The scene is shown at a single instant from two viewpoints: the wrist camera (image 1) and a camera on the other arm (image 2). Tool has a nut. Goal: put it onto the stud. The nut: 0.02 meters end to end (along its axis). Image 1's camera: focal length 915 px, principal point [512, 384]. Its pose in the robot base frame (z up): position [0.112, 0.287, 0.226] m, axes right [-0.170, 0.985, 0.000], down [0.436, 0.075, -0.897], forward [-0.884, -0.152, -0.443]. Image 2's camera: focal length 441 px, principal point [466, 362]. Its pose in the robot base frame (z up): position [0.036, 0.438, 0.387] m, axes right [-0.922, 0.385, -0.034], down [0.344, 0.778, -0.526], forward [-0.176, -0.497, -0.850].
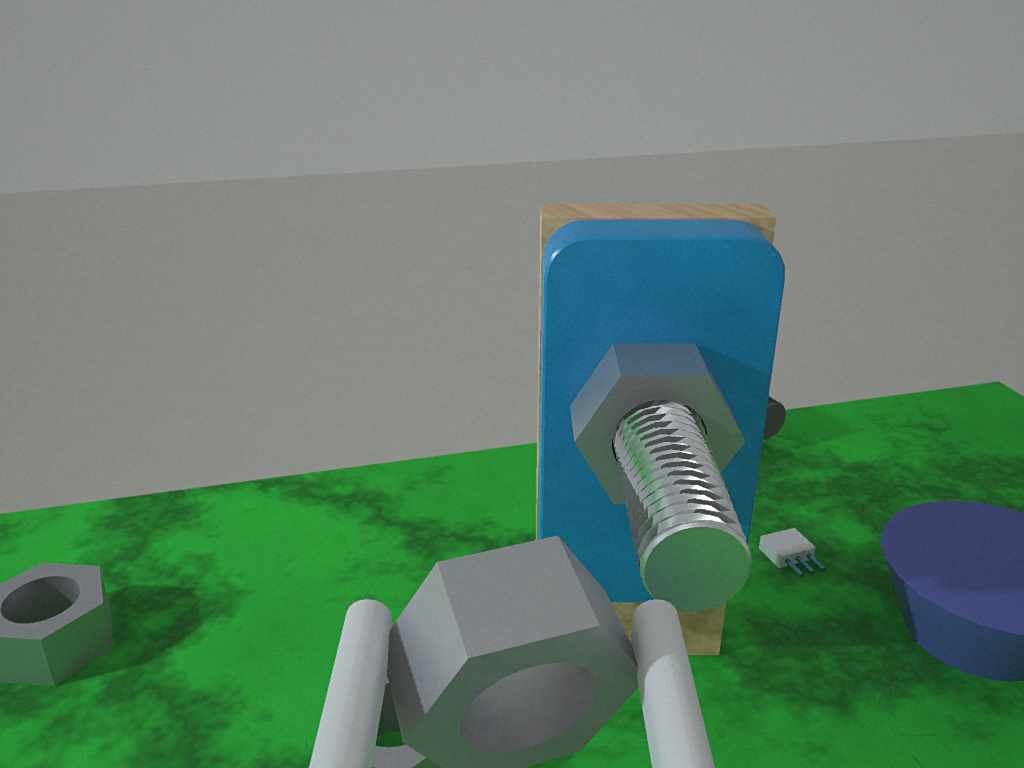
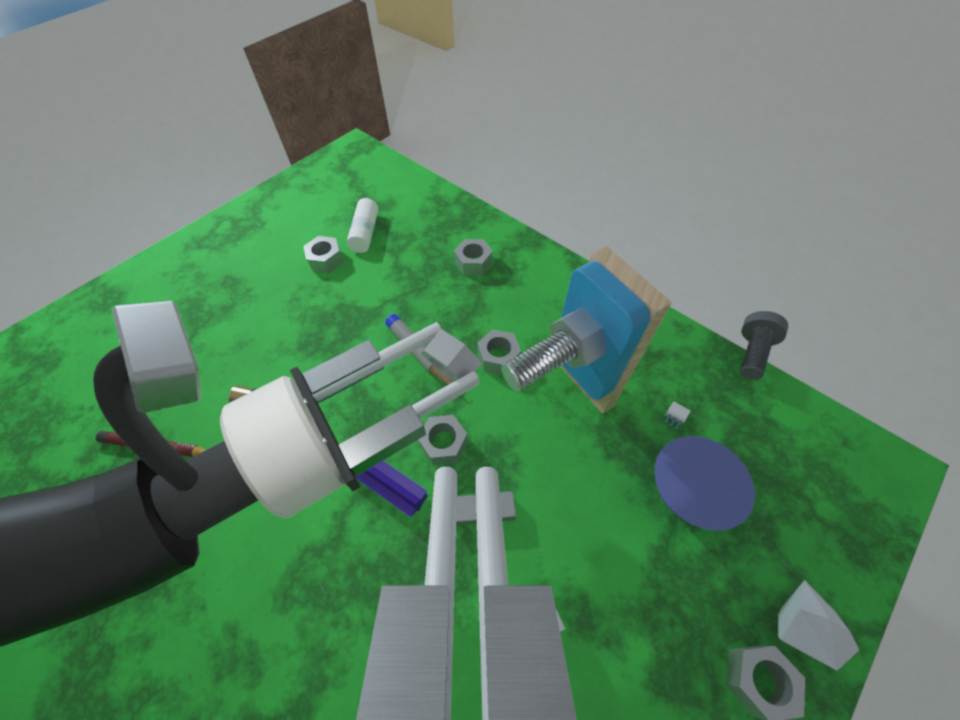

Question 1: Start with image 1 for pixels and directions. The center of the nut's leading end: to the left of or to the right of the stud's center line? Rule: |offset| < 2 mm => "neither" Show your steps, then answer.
Leading end at [495, 615], stud at [696, 569]
Gap along the axis ≈ 17.9 mm
Pushed straight on, it lands at [496, 557]
Its miss has a component of 196.4 px to the left
Scale that way ≈ 4.84 px/mm
Offset = 196.4 / 4.84 = 40.6 mm
=> left
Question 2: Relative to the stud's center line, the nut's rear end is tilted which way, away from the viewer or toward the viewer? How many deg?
15° away
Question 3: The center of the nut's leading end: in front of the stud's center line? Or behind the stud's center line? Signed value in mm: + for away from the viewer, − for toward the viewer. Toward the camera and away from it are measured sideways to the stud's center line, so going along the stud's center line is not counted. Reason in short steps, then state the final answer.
Image 1: leading end at [495, 615], stud at [696, 569]
Image 2: leading end at [458, 347], stud at [509, 378]
Let g be the gap along the axis, d the offset away from image 1's camera, and s the offset to the right in image 1
s ≈ -40.6 mm
In image 1 it looks -1.0 mm out along the axis: 0.63 g + 0.77 d + 0.13 s = -1.0
In image 2 it looks 21.4 mm out along the axis: 0.95 g + 0.27 d - 0.17 s = 21.4
Solving: g = 17.8 mm, d = -9.0 mm
=> -9.0
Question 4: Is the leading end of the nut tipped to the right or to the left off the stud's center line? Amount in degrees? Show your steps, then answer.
Leading end at [495, 615]
20 mm back along its center line: [529, 707]
If it were straight, that would be at [493, 694]
The difference has a component of 31.2 px to the right
At about 5.82 px/mm, that's 31.2 / 5.82 = 5.4 mm
Its rear end leans asin(5.4 / 20) = 16° that way, so its leading end points to the left
=> 16° left
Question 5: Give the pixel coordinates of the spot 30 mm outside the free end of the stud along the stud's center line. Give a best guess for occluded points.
[727, 674]
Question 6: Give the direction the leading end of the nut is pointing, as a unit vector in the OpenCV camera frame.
[-0.30, -0.60, 0.74]
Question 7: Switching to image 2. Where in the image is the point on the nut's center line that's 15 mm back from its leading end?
[446, 362]
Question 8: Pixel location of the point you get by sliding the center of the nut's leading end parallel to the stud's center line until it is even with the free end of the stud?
[478, 337]
